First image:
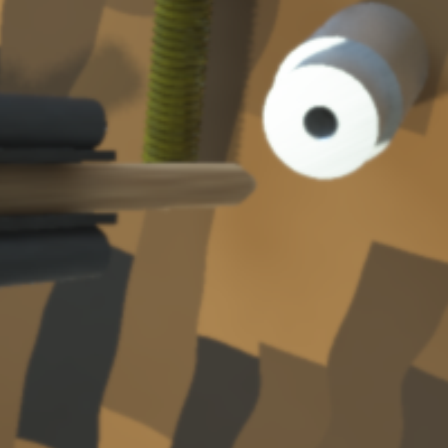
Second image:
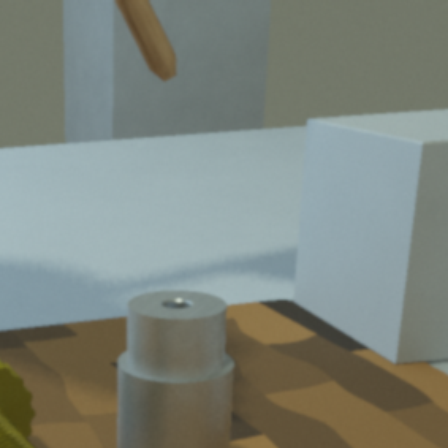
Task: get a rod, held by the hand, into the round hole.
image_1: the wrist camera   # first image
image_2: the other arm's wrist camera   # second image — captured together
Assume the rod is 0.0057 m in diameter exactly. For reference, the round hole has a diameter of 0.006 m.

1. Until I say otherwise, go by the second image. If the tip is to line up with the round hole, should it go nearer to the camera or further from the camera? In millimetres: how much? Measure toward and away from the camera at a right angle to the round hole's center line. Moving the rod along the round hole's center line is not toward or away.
Nearer, 4 mm
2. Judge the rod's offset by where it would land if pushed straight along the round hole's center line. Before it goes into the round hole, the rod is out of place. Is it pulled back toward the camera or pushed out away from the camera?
Pushed out
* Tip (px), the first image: (248, 184)
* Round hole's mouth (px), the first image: (320, 123)
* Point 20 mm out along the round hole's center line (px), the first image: (290, 159)
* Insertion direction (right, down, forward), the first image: [0.23, -0.37, 0.90]
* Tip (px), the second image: (170, 78)
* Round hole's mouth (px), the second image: (176, 303)
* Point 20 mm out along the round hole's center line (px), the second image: (179, 208)
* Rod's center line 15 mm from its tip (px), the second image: (135, 7)
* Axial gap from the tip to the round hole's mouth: 45 mm
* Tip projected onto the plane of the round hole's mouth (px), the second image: (165, 297)
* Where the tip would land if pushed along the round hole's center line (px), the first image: (325, 96)
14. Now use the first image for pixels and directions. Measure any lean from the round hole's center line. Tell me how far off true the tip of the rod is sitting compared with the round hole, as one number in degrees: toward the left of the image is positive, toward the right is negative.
-22°
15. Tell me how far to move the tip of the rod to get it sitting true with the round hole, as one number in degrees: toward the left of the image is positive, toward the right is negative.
22°
